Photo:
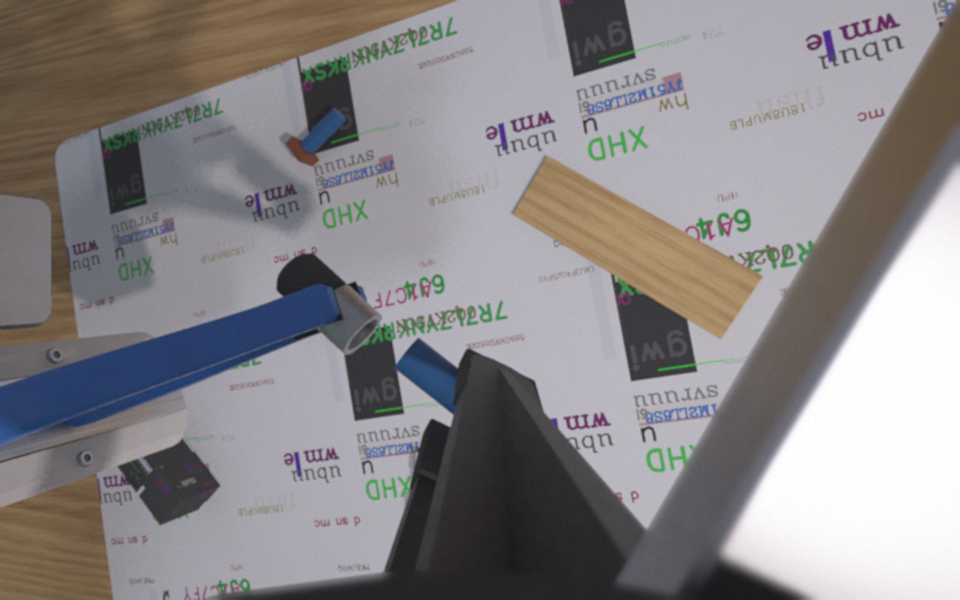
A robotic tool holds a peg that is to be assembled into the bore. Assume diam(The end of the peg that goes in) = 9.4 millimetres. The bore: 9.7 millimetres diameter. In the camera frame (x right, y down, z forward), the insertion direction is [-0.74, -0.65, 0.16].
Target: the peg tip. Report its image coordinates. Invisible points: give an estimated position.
(406, 352)
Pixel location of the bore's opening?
(363, 334)
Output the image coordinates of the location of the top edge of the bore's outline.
(377, 319)
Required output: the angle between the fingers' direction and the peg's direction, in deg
81.9°
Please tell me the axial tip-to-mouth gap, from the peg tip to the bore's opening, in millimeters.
10.1 mm
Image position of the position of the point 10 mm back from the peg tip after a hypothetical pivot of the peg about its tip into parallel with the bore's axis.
(437, 380)
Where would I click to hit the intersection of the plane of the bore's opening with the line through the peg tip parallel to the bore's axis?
(376, 325)
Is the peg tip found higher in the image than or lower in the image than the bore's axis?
higher
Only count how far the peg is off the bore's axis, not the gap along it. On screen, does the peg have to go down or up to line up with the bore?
Down
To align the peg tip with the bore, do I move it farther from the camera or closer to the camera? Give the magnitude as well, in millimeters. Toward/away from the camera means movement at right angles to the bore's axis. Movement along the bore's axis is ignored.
closer, 3.0 mm
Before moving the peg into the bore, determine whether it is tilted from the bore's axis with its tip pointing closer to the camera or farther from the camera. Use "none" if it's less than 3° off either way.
closer
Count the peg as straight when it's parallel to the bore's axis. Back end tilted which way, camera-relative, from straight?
Away from the camera.
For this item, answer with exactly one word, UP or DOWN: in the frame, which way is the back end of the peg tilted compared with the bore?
UP
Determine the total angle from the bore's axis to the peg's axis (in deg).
7.4°
